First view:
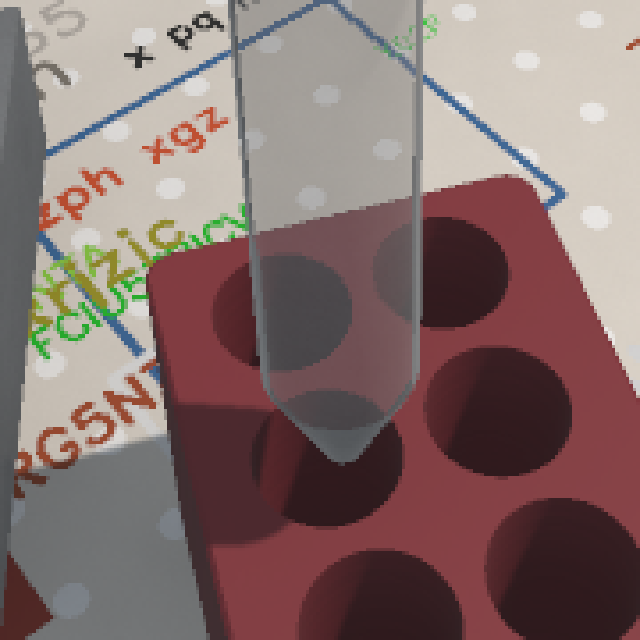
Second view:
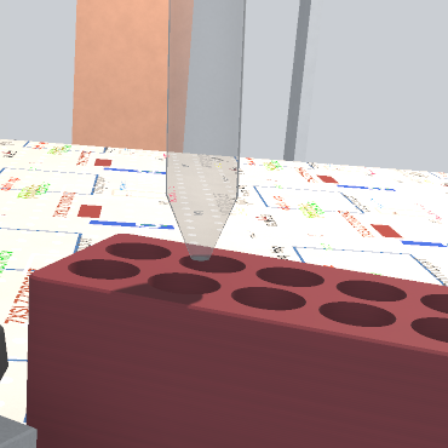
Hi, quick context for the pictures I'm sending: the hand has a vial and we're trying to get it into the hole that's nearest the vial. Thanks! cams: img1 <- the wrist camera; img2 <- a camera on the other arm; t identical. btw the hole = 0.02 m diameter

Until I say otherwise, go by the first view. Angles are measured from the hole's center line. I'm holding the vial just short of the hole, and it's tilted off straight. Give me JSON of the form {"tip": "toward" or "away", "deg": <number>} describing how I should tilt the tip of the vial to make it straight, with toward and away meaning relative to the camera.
{"tip": "away", "deg": 3}

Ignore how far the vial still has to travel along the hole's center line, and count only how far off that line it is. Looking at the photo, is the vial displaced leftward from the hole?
No

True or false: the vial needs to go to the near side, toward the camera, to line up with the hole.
False
